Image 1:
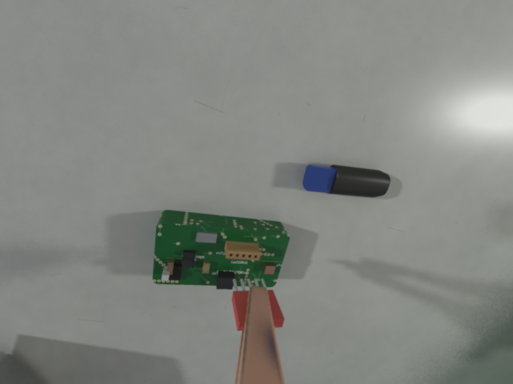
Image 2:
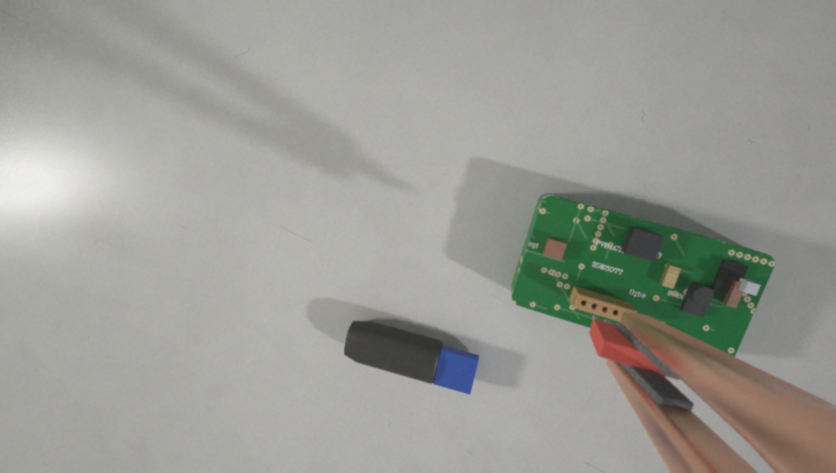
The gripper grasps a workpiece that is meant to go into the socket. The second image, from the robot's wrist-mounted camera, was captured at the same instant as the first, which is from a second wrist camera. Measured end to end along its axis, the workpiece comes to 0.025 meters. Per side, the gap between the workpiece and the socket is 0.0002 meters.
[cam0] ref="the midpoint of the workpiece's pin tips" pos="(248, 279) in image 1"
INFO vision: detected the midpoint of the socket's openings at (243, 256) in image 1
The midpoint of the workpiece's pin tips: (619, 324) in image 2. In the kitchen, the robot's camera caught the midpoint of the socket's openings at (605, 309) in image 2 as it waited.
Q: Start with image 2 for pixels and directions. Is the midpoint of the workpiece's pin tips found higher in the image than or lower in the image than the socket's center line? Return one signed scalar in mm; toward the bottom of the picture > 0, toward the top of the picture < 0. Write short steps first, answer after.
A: Tip at (619, 324), socket at (605, 309)
Gap along the axis ≈ 17.2 mm
Pushed straight in, it lands at (606, 306)
Its miss has a component of 3.1 px toward the top of the picture
Scale that way ≈ 2.94 px/mm
Offset = 3.1 / 2.94 = 1.1 mm
Final answer: -1.1
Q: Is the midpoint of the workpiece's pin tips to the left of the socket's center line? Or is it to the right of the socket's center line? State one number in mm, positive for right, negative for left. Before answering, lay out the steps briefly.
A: Tip at (619, 324), socket at (605, 309)
Gap along the axis ≈ 17.2 mm
Pushed straight in, it lands at (606, 306)
Its miss has a component of 0.8 px right
Scale that way ≈ 3.23 px/mm
Offset = 0.8 / 3.23 = 0.2 mm
Final answer: 0.2
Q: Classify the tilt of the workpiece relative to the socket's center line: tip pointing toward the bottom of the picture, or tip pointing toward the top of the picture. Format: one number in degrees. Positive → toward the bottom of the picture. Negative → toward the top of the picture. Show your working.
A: Tip at (619, 324)
20 mm back along its center line: (635, 351)
If it were straight, that would be at (638, 351)
The difference has a component of 0.4 px toward the top of the picture
At about 3.83 px/mm, that's 0.4 / 3.83 = 0.1 mm
Its rear end leans asin(0.1 / 20) = 0° that way
Final answer: 0
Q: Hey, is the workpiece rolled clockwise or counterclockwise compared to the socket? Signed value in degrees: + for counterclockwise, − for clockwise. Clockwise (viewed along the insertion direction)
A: 2
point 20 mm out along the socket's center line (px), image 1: (249, 282)
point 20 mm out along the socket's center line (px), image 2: (620, 331)
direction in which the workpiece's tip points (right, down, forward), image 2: [0.23, -0.15, 0.96]
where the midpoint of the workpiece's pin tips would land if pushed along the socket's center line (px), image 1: (243, 257)
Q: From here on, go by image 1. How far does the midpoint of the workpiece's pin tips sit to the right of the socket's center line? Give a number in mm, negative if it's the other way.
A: -0.4
